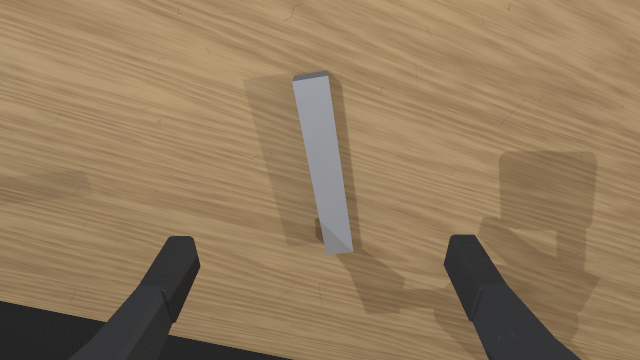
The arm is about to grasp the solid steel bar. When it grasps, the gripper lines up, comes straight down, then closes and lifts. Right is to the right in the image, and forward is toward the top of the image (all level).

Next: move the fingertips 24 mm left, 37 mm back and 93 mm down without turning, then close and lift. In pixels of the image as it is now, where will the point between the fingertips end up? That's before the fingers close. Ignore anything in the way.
(288, 201)

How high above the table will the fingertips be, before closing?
7 mm

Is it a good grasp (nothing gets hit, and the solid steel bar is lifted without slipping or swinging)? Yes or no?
Yes

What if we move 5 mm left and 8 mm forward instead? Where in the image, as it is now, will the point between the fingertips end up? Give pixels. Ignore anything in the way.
(309, 235)

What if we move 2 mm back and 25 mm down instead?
(321, 219)
